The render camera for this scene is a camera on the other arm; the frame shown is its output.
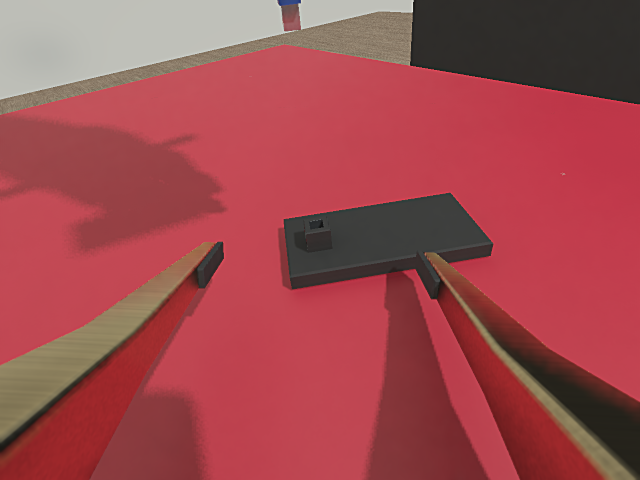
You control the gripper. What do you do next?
It's lined up and straight, so guide it straight in.
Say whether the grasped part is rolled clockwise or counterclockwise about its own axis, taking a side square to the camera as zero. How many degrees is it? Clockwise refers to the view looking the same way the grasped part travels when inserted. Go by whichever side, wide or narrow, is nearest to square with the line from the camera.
Can't tell exactly from this view: probably between 7° clockwise and 22° counterclockwise. A closer look or another angle would help.
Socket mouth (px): [316, 224]
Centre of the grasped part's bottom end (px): [292, 29]
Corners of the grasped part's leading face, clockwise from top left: [283, 29], [299, 27], [301, 29], [284, 31]
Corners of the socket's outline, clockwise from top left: [308, 221], [322, 219], [324, 227], [310, 229]
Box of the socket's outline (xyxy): [308, 219, 324, 229]
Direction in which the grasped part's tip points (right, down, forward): [0.09, 0.79, 0.60]
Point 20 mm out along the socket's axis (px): [310, 176]
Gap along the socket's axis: 64 mm
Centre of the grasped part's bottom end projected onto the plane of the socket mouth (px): [316, 223]
